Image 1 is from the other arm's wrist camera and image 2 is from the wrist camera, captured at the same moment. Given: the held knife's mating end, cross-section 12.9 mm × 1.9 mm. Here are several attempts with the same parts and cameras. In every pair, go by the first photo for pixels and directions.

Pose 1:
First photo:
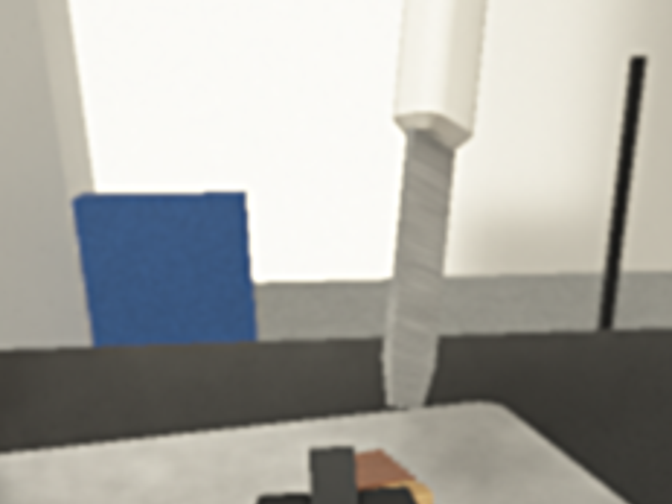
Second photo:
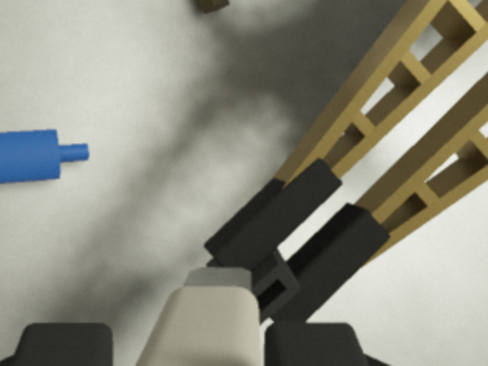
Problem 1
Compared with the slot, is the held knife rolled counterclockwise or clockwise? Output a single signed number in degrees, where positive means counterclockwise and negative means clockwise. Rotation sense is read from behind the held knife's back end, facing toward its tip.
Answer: -42
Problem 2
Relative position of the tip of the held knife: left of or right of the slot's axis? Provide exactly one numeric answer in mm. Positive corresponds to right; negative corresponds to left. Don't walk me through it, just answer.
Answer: +13.4
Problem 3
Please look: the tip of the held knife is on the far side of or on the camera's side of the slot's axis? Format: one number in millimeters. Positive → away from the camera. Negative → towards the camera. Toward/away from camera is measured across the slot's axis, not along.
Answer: +0.7

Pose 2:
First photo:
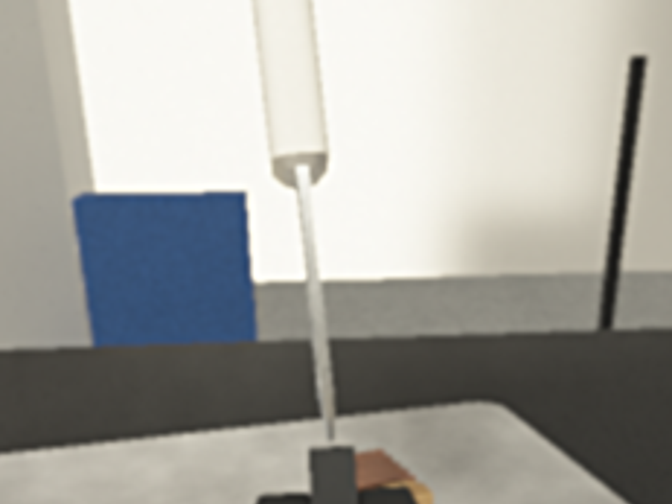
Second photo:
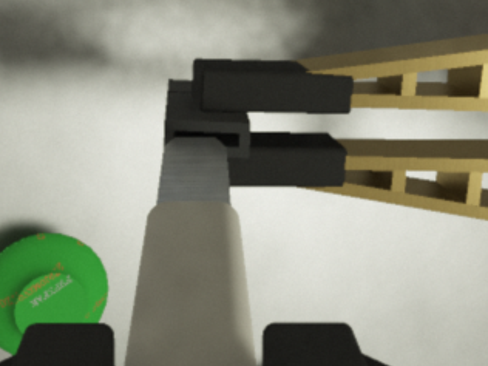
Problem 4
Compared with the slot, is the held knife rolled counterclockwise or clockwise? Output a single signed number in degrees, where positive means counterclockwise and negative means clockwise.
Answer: +3
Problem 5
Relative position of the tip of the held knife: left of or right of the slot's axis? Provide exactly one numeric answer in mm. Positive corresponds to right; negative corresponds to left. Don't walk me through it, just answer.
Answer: 0.0
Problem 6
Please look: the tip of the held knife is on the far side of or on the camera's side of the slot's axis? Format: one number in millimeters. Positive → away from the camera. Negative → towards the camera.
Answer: +2.6

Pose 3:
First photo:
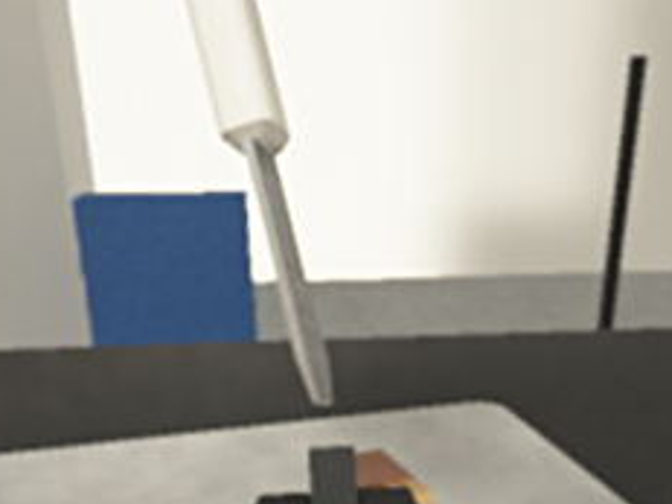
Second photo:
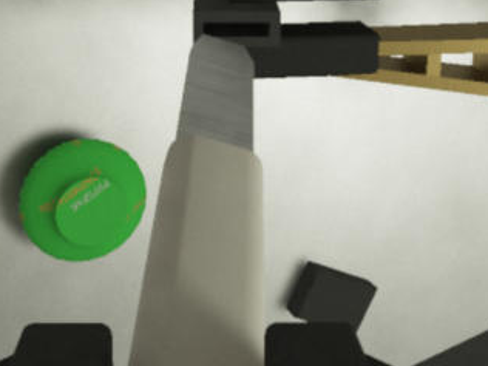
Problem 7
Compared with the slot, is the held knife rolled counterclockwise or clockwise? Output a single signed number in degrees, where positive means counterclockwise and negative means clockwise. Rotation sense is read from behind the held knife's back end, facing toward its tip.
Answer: -17
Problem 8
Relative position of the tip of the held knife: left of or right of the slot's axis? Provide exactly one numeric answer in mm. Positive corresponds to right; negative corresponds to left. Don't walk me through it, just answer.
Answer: -0.8
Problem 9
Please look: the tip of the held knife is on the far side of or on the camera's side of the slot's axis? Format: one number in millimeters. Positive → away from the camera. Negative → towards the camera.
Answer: +3.0

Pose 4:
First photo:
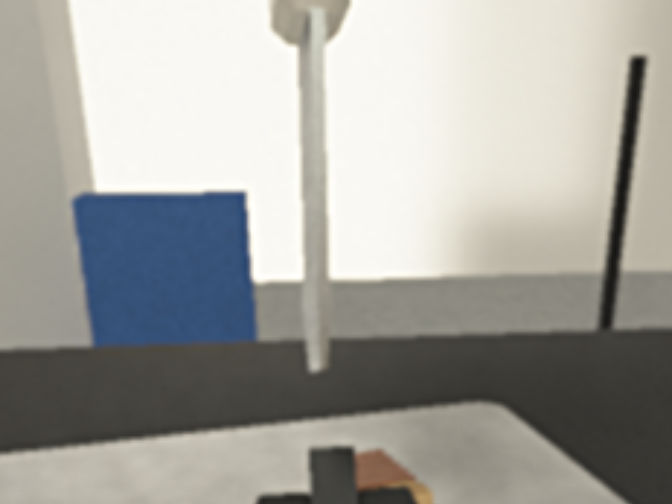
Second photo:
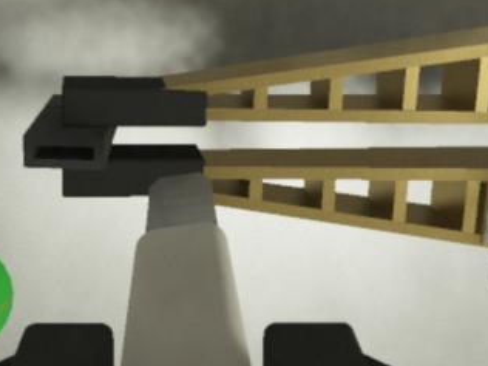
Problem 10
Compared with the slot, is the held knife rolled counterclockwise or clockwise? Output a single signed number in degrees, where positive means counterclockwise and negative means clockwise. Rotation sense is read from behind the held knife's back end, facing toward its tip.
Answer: +10
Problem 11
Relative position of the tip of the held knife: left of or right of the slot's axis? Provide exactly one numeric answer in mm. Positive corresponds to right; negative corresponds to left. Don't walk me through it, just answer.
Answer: -1.3
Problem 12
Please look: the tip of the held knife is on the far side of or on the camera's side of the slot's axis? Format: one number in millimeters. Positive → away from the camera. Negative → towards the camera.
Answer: -27.1

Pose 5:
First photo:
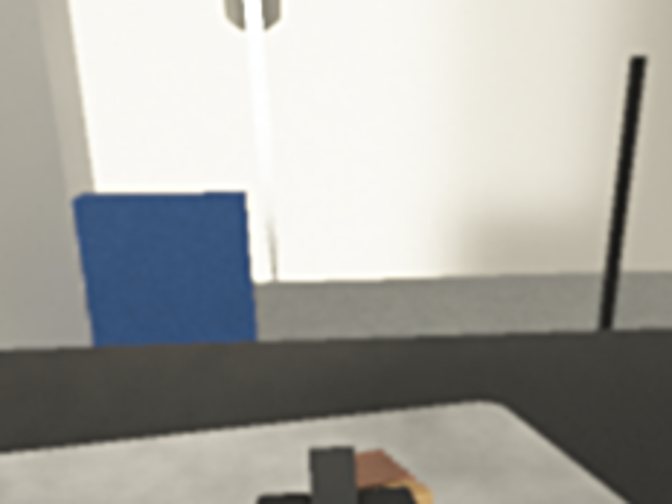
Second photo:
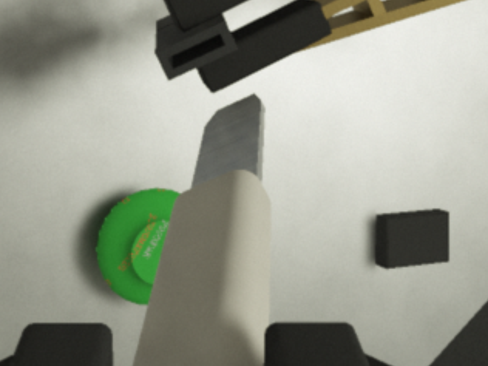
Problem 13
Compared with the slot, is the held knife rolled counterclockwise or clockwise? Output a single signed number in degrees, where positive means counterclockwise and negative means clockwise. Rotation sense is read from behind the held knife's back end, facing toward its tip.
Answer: +3
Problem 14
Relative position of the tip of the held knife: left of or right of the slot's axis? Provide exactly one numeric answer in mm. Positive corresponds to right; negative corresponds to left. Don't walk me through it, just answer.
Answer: -7.7
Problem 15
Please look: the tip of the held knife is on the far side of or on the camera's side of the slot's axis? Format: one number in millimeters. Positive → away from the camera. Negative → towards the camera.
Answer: -4.5
